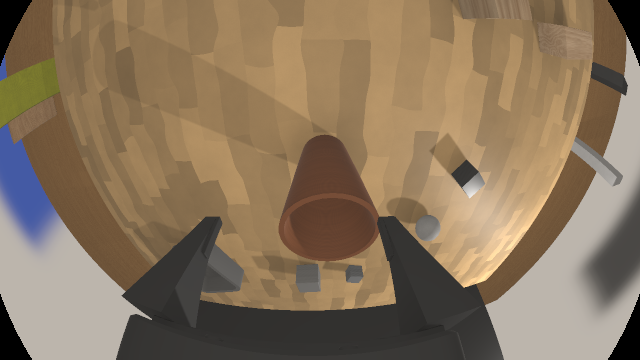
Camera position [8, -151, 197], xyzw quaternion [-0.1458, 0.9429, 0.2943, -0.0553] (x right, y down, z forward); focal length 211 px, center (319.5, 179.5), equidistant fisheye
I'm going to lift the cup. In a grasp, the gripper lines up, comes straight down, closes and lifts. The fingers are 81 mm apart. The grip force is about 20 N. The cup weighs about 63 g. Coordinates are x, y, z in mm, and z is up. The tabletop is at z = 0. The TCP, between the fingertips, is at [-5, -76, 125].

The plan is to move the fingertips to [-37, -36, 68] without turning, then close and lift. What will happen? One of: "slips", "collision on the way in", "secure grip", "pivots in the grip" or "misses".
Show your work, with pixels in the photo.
Open fingertips: [278, 212] and [373, 210]
Their height above the table: 68 mm
Way in: clear.
The fingers overlap it by 39 mm from their tips.
Width at the pads: 59 mm
Once gripped, the pads press on it about 20° from head-on.
Weight: about 63 g
Center of mass: [326, 184], 17 mm horizontally from the middle of where it's gripped
The pads can hold that.
Answer: secure grip

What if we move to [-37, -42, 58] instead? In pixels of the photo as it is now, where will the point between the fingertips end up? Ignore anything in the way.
[328, 198]

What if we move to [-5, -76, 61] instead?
[302, 158]

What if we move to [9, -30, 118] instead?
[261, 254]

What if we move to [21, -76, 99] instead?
[255, 178]

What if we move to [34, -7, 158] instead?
[212, 310]

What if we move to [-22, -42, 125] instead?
[311, 262]

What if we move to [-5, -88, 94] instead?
[305, 168]

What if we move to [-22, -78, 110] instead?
[328, 205]
